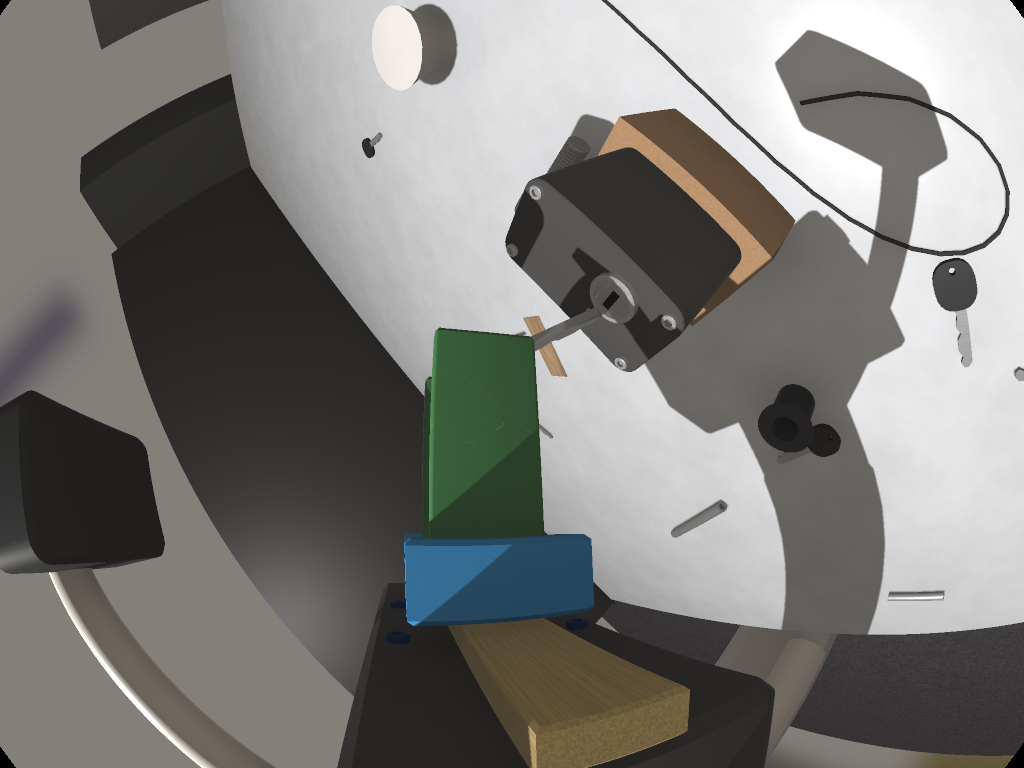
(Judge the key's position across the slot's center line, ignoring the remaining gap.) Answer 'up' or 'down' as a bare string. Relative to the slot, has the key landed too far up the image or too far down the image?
down

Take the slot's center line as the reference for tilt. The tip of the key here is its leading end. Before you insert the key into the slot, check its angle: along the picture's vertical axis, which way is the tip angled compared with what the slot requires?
Down

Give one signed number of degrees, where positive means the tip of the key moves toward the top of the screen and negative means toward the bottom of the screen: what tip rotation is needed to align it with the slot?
10.8

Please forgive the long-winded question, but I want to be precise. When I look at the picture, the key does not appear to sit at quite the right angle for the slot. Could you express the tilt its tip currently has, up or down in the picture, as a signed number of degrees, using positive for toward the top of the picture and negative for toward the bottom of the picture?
-10.8°

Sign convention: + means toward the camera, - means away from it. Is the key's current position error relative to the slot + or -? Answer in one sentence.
The error is -.
